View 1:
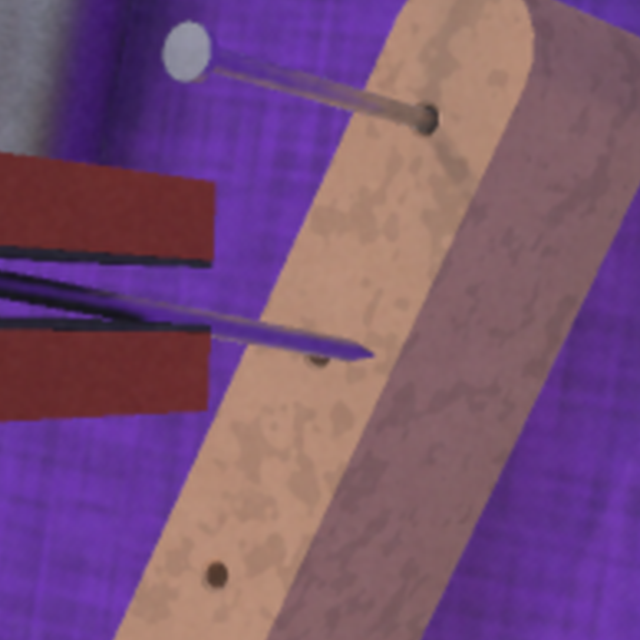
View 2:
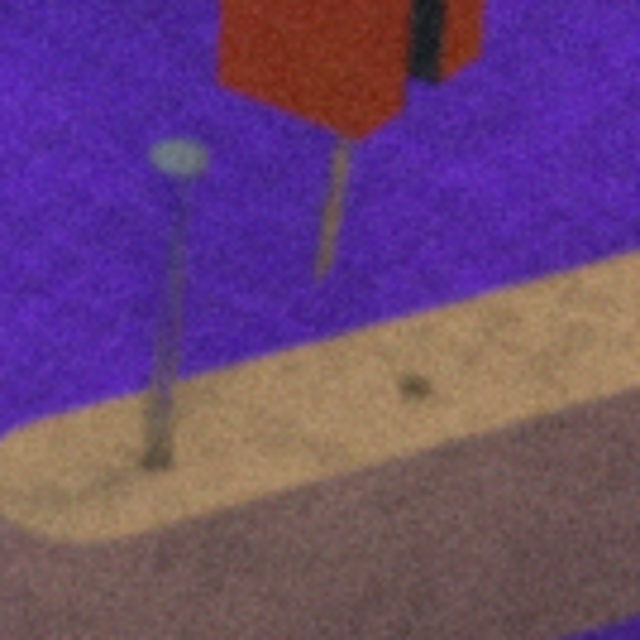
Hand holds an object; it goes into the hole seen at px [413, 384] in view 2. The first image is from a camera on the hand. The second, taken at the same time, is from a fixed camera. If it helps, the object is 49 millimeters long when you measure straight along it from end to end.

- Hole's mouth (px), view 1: [317, 351]
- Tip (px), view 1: [374, 355]
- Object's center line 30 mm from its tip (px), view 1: [107, 304]
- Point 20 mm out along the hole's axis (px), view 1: [170, 340]
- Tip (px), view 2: [317, 285]
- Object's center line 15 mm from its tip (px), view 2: [338, 163]
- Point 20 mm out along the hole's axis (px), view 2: [434, 201]
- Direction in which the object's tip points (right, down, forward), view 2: [-0.03, 0.74, 0.68]
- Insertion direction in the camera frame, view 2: [0.00, 0.82, 0.57]
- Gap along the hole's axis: 5.4 mm
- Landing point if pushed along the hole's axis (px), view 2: [312, 333]
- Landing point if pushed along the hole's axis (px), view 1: [409, 357]
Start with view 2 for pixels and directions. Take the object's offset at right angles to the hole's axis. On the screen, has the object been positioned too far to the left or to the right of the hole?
It has been positioned too far to the left.
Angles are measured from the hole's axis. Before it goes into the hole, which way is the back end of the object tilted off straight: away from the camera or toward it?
The back end is tilted 8° toward the camera.
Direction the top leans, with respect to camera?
Toward the camera.
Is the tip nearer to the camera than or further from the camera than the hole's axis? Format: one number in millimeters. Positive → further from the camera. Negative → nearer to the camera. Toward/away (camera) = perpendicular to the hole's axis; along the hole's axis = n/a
+5.7
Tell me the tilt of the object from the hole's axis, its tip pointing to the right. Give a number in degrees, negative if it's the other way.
-3
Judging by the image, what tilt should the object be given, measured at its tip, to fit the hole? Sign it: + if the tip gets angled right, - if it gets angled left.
3°
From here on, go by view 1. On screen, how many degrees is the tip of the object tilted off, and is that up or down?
5°, down
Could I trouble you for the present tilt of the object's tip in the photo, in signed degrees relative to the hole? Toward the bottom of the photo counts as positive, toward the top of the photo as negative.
+5°
